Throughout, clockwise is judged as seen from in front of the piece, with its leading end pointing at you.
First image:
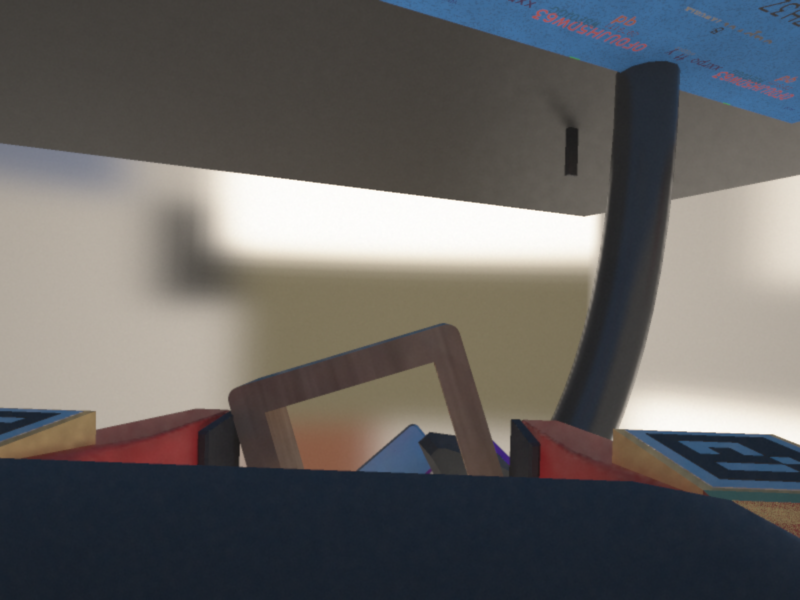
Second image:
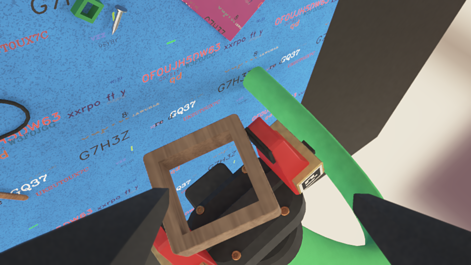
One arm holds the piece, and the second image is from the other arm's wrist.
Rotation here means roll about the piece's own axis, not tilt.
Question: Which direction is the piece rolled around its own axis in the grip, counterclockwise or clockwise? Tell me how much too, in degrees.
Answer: 18° clockwise
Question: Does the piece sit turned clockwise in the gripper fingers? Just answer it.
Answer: yes
